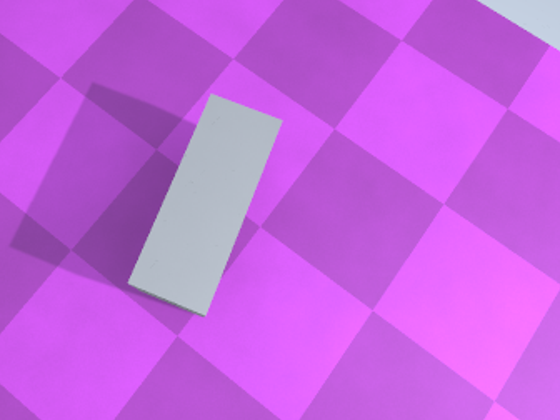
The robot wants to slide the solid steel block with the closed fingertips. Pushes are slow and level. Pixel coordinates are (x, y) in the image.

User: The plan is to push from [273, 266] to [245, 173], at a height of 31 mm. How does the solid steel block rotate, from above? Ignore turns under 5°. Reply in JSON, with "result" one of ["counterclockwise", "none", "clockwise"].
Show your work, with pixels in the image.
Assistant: In the image, it goes mostly up.
The center of mass is at [207, 211]. Projected to the push's height, it's at [207, 203].
The push's line passes right of the center of mass.
Pushing up, right of the center of mass, turns it counterclockwise.
Answer: {"result": "counterclockwise"}
